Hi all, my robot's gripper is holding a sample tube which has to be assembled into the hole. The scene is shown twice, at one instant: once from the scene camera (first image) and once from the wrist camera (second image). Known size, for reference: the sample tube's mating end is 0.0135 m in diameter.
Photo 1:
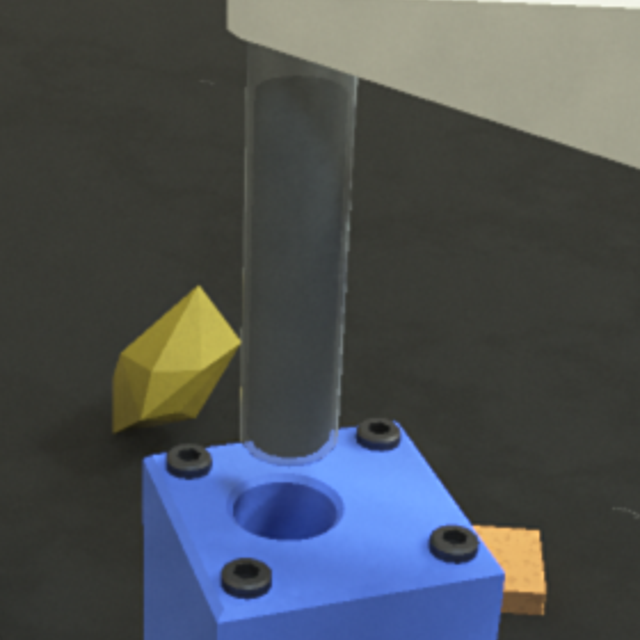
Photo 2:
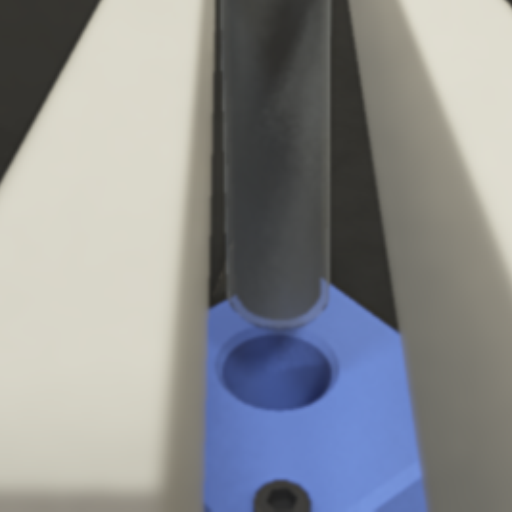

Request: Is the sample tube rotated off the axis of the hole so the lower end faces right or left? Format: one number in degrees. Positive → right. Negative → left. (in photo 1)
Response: 1

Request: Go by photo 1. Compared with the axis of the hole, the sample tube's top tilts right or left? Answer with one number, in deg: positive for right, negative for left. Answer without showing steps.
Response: -1
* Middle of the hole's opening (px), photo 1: [285, 505]
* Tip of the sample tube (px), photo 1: [288, 442]
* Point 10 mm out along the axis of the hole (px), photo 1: [288, 446]
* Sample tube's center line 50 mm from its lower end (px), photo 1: [301, 99]
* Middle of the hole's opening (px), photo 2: [277, 365]
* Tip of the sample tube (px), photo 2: [278, 300]
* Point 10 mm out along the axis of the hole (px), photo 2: [276, 303]
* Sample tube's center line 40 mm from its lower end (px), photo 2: [275, 26]
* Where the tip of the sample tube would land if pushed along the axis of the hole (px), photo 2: [278, 365]
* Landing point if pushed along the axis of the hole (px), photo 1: [285, 504]

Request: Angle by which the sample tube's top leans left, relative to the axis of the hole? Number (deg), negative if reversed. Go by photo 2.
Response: 0
